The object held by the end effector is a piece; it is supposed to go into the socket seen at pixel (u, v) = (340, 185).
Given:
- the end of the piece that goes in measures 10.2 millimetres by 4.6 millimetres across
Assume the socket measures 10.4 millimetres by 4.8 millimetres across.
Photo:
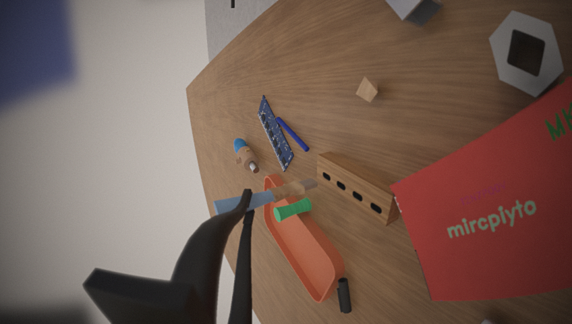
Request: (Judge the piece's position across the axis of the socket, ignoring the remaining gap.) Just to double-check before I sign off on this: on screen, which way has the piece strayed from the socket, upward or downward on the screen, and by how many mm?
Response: Upward, 9 mm
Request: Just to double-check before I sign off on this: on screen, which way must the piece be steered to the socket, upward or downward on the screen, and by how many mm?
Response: Downward, 9 mm
